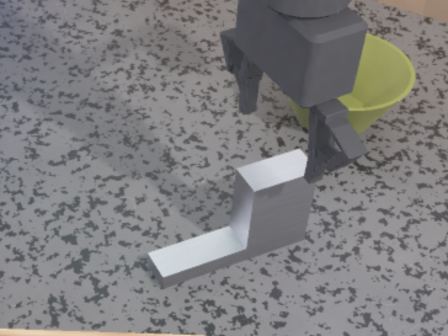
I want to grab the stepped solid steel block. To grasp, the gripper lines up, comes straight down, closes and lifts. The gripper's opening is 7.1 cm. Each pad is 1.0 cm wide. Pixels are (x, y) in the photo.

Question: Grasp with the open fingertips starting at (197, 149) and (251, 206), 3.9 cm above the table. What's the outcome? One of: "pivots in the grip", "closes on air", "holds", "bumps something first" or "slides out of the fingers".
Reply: bumps something first
